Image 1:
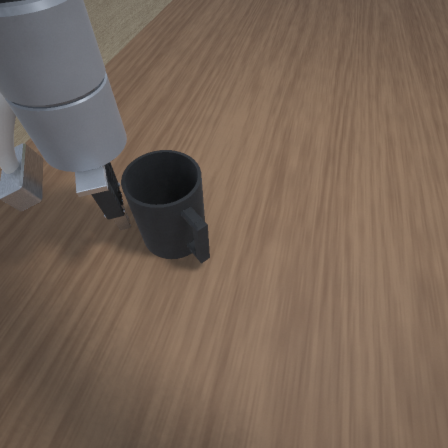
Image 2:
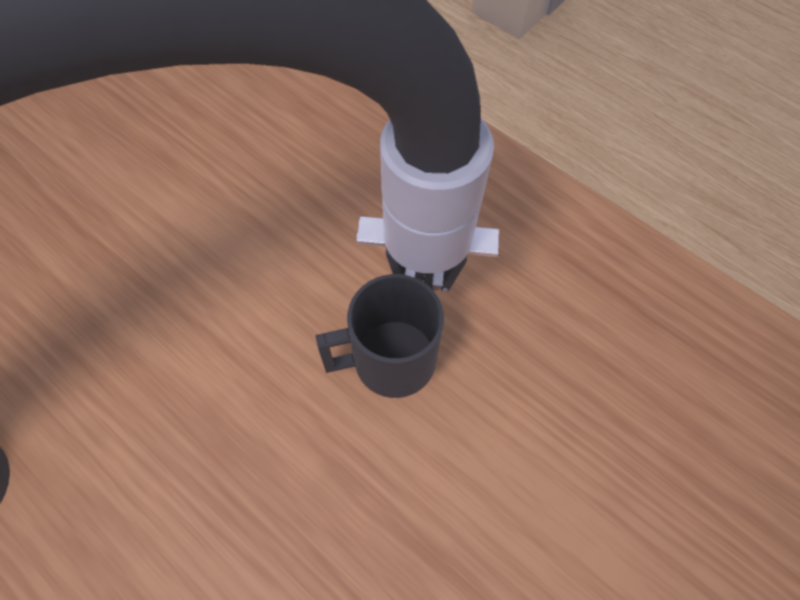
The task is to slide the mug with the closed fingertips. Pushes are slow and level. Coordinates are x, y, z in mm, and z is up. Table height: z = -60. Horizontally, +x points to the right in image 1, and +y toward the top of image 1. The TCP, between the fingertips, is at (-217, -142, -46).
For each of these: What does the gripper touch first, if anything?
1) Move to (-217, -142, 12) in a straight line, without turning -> Nothing
